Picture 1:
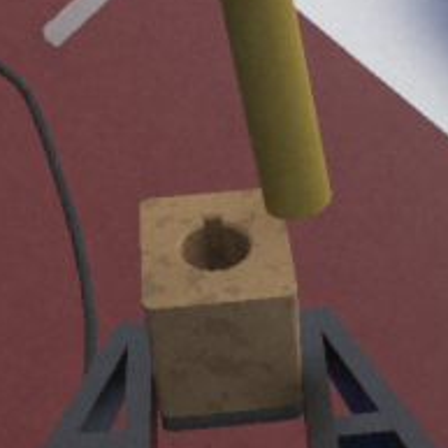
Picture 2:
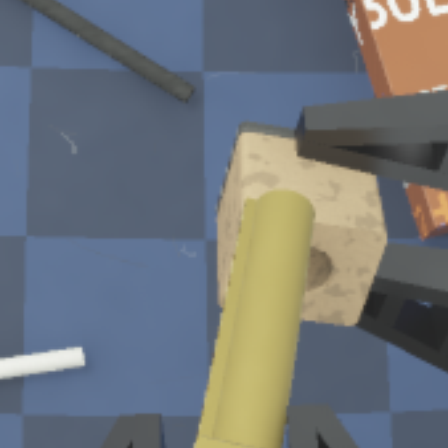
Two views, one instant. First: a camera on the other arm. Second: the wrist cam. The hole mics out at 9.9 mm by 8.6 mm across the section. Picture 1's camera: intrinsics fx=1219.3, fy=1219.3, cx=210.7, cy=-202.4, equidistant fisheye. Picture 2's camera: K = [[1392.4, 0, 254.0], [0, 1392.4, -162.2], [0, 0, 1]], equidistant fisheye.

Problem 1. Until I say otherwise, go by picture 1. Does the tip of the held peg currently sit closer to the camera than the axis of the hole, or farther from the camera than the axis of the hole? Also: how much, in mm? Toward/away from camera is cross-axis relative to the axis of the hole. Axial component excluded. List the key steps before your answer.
Picture 1: tip at (298, 203), hole at (214, 245)
Picture 2: tip at (284, 210), hole at (302, 271)
Let g be the gap along the axis, d the offset away from picture 1's camera, and s the offset to the right in picture 1
s ≈ 10.6 mm
In picture 1 it looks 4.1 mm out along the axis: 0.75 g + 0.66 d - 0.03 s = 4.1
In picture 2 it looks -1.5 mm across the axis (right is positive): -0.93 d + 0.36 s = -1.5
Solving: g = 0.9 mm, d = 5.7 mm
Answer: farther, 5.7 mm
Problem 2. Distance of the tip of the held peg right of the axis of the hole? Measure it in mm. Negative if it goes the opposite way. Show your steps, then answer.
Tip at (298, 203), hole at (214, 245)
Gap along the axis ≈ 0.9 mm
Pushed straight in, it lands at (298, 209)
Its miss has a component of 86.5 px right
Scale that way ≈ 8.14 px/mm
Offset = 86.5 / 8.14 = 10.6 mm
Answer: 10.6
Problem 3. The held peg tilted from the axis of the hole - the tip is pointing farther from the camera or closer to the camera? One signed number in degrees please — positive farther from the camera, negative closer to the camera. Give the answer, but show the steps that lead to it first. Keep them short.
Tip at (298, 203)
20 mm back along its center line: (269, 63)
If it were straight, that would be at (291, 71)
The difference has a component of 12.3 px farther from the camera
At about 4.63 px/mm, that's 12.3 / 4.63 = 2.7 mm
Its tail end leans asin(2.7 / 20) = 8° that way, so its tip points closer to the camera
Answer: -8
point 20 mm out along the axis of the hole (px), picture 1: (201, 112)
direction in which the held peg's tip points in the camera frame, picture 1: [0.20, 0.96, 0.21]
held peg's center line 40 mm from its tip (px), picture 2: (246, 439)
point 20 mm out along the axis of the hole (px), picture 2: (311, 369)
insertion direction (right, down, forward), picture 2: [-0.04, -0.38, 0.92]
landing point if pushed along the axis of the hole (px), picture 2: (284, 206)
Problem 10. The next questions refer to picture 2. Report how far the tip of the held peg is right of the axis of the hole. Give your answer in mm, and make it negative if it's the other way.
-1.6
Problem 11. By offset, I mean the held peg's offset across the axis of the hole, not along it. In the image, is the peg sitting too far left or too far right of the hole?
Left
